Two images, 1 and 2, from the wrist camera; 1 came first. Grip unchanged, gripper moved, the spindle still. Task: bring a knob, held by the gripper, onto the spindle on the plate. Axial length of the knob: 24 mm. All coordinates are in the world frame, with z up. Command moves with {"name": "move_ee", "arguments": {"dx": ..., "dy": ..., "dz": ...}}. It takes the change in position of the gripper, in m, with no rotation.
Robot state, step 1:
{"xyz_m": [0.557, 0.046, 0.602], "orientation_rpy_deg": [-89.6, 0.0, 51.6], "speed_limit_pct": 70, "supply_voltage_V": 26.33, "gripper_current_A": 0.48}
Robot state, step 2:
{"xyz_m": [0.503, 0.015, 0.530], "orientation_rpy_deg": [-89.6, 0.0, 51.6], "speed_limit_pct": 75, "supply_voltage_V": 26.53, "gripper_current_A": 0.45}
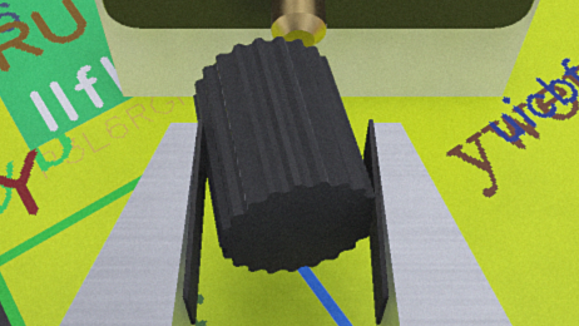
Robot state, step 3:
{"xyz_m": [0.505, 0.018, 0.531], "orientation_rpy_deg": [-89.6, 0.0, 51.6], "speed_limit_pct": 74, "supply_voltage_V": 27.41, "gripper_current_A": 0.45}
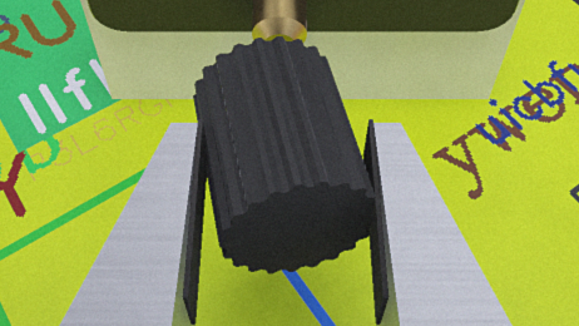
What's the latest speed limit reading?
74%
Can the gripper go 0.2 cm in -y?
{"name": "move_ee", "arguments": {"dx": 0.000, "dy": -0.002, "dz": 0.000}}
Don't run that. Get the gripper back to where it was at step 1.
{"name": "move_ee", "arguments": {"dx": 0.052, "dy": 0.028, "dz": 0.071}}
